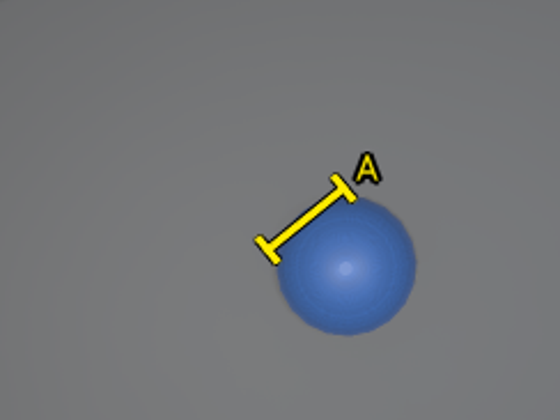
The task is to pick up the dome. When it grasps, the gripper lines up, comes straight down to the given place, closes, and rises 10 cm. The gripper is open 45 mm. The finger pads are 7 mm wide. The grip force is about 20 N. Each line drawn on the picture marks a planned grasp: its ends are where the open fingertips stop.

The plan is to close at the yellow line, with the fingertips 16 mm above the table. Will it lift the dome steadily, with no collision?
No
